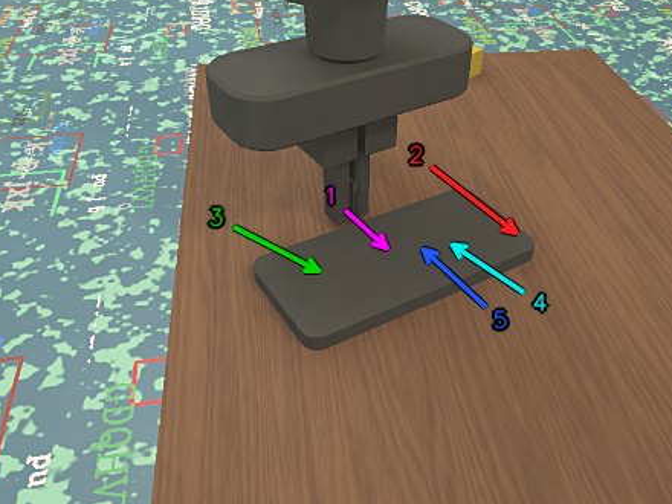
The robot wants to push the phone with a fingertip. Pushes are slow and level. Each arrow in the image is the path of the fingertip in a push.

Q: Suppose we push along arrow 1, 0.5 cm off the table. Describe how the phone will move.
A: It slides along with almost no turn.
